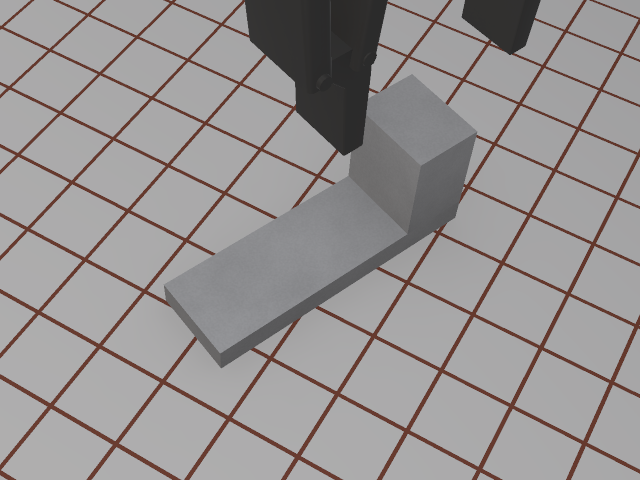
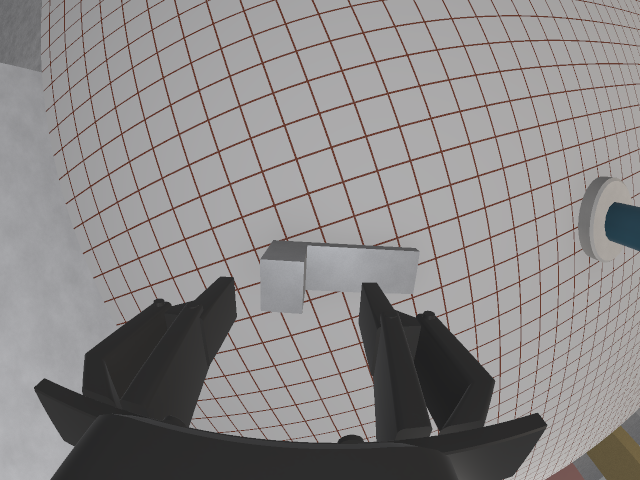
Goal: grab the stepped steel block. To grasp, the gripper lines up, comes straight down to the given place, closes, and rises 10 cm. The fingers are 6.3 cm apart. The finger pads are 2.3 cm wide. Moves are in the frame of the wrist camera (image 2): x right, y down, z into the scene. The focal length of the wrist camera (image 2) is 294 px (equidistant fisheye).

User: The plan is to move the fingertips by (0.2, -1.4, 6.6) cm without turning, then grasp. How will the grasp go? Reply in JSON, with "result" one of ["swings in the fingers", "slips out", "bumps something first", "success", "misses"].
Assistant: {"result": "success"}
